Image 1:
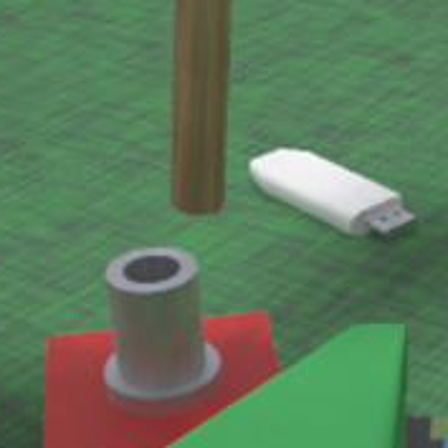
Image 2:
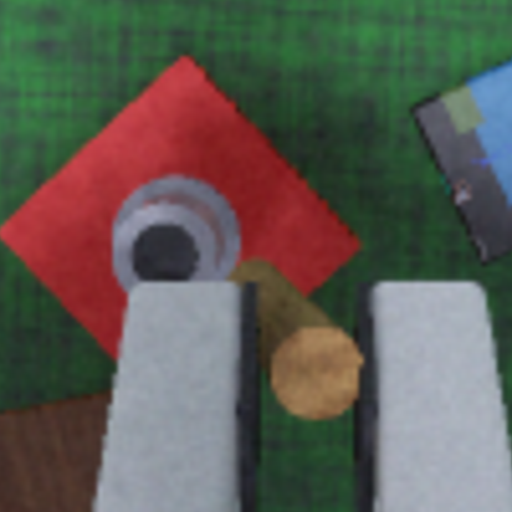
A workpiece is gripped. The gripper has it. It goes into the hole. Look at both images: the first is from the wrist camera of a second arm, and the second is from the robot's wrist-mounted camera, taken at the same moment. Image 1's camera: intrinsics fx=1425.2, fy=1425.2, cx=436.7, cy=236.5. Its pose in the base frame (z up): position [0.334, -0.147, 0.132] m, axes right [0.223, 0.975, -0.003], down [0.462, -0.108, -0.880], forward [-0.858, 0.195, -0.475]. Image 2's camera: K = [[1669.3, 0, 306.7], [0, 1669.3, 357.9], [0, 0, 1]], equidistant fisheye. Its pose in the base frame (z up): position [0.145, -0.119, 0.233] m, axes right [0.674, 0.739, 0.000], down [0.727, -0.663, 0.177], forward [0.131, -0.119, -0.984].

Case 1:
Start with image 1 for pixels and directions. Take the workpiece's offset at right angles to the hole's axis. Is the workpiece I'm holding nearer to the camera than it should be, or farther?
It's nearer than it should be.

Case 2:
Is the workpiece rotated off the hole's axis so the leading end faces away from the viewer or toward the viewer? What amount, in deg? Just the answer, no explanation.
Away, 2°

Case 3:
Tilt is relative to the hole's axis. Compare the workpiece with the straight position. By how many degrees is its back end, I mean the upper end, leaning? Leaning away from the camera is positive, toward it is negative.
-2°

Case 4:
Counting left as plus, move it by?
7.2 mm

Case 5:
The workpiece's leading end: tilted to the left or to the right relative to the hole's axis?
Left

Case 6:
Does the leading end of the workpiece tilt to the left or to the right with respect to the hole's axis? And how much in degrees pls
Left, 6°

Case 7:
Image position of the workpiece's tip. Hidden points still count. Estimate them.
[197, 202]

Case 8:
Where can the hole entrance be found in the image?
[151, 269]

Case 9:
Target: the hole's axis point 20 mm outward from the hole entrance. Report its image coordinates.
[137, 142]

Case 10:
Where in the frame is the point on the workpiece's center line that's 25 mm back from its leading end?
[202, 28]

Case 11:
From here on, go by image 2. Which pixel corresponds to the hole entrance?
[164, 256]

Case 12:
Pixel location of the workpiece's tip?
[255, 290]

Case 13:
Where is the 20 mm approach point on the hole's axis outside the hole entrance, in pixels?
[149, 277]

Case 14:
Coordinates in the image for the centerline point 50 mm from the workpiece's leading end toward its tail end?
[299, 349]

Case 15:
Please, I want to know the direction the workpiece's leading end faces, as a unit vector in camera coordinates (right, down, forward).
[-0.11, -0.14, 0.98]

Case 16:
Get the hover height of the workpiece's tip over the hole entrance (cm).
1.46 cm

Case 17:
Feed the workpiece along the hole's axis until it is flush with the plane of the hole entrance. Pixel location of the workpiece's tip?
[259, 274]

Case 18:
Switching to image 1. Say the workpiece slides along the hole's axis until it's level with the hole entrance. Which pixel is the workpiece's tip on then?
[206, 295]
